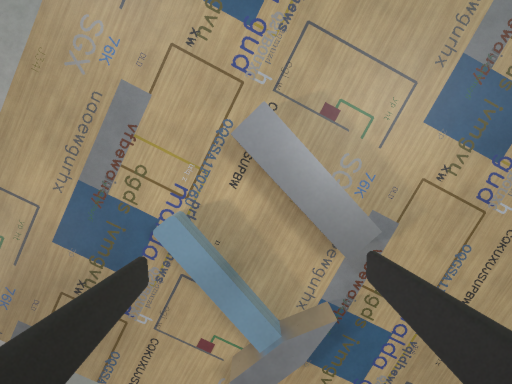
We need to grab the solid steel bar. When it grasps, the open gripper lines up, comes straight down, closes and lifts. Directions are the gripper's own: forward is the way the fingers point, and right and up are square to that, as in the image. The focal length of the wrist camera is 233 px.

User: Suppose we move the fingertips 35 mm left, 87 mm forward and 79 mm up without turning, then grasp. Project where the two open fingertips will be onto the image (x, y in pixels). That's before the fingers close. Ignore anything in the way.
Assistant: [146, 132] and [277, 129]

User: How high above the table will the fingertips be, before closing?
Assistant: 16 mm

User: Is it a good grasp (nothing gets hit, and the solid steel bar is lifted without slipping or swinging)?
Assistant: No

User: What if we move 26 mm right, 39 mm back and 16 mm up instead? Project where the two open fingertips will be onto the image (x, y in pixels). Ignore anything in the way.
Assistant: [170, 275] and [503, 267]

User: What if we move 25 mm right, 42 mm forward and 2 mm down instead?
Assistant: [212, 244] and [373, 241]
